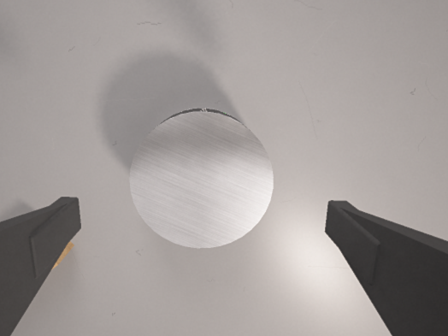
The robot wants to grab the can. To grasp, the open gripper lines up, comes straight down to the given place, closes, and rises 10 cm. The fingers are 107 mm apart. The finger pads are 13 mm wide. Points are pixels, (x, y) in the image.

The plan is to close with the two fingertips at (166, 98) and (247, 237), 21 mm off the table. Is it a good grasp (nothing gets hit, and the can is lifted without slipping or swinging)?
Yes
